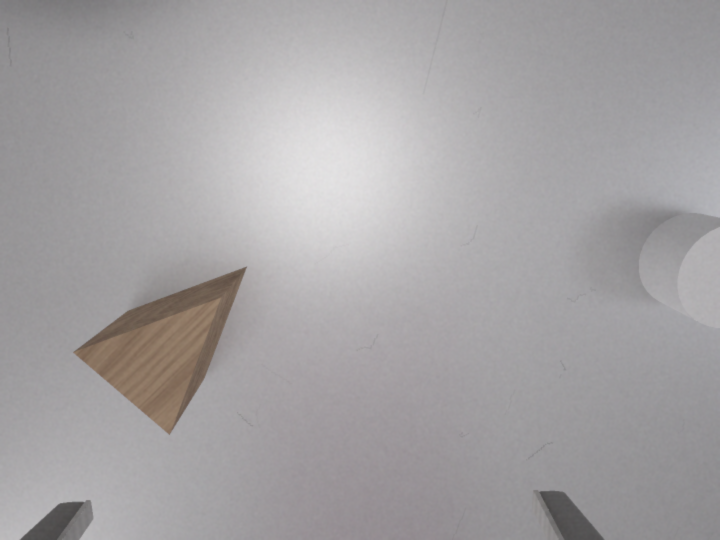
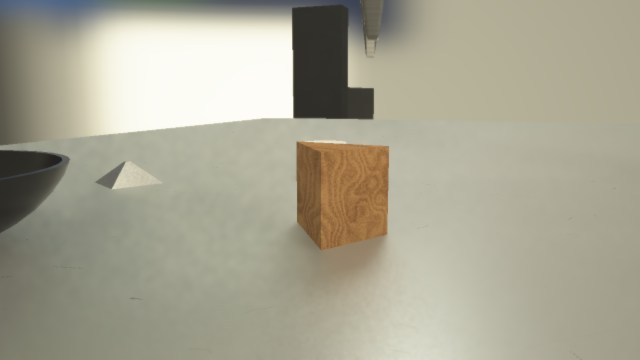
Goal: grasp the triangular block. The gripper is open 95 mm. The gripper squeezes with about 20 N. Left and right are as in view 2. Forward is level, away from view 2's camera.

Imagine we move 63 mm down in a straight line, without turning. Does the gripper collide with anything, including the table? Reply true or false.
true
